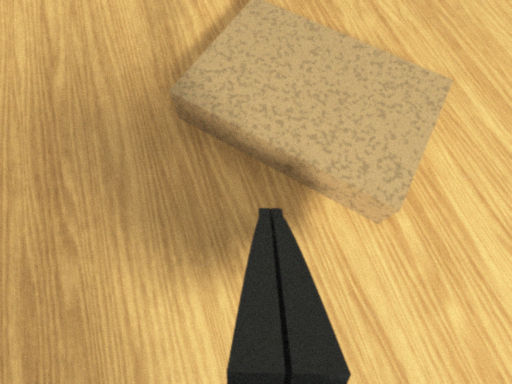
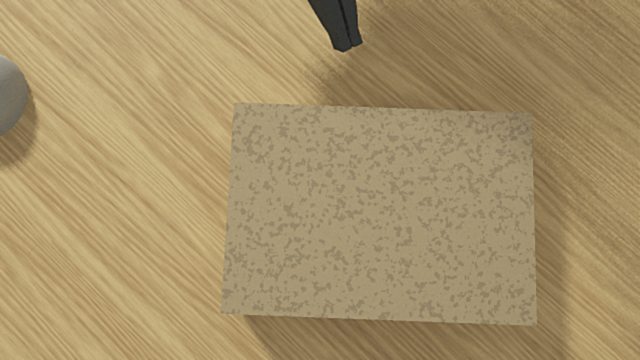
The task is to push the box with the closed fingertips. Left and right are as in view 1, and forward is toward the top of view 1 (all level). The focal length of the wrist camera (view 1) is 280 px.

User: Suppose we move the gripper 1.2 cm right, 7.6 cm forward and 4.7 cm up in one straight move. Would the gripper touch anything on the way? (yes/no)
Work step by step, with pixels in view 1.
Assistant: Path of the gripper's tip: [269, 219] to [298, 34]
Height above the table: 1.6 cm to 6.3 cm
Nothing is in the way.
Answer: no
